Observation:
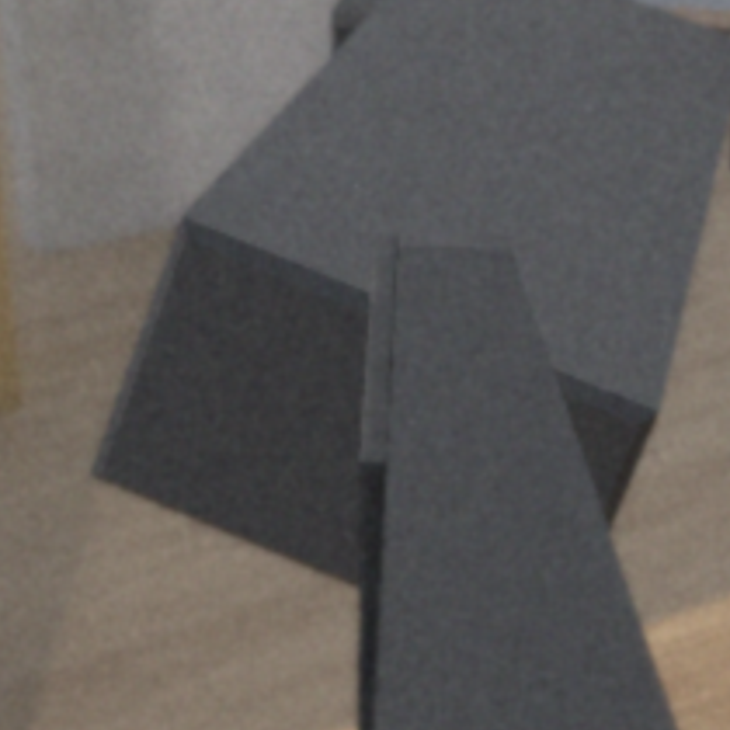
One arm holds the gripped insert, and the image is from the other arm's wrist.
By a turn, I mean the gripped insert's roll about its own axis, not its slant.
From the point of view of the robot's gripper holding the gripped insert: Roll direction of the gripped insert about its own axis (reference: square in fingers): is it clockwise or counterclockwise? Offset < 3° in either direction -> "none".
counterclockwise
